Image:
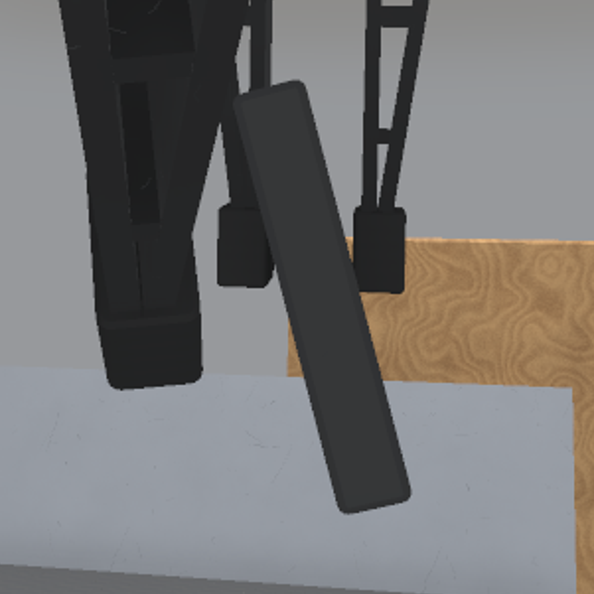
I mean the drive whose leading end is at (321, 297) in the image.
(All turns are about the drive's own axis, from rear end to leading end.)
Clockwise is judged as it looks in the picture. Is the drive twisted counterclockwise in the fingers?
yes

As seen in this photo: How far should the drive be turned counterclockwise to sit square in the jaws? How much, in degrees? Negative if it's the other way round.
-16
